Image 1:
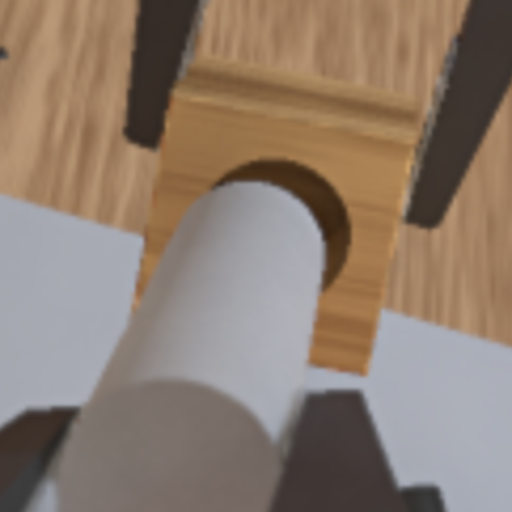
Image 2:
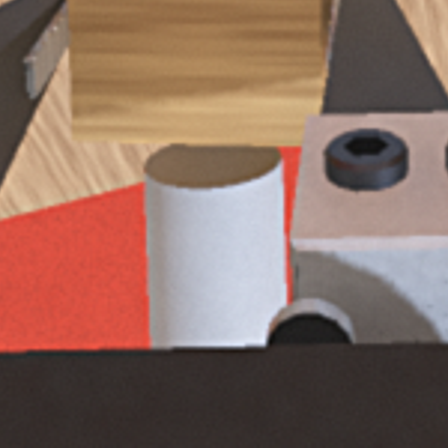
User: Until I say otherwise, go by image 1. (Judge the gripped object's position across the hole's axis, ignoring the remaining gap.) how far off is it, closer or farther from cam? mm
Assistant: farther, 1.0 mm
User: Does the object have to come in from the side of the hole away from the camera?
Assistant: Yes
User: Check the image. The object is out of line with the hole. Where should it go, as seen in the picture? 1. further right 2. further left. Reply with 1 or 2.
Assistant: 1
